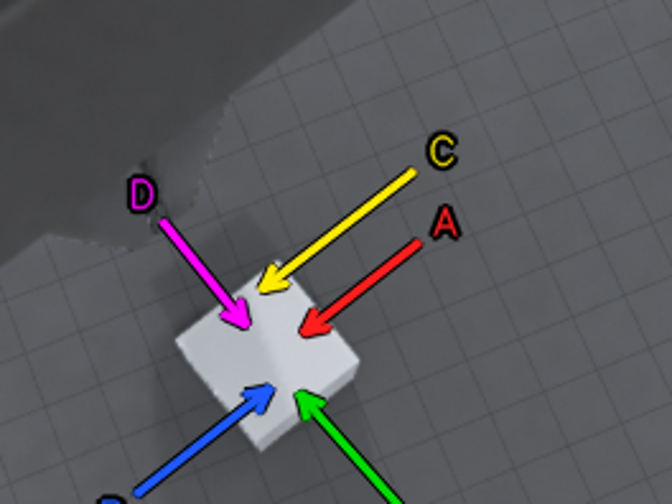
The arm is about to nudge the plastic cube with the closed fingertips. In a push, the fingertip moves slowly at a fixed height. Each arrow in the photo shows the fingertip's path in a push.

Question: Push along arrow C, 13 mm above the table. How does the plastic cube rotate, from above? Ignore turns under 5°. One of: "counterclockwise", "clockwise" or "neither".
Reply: counterclockwise
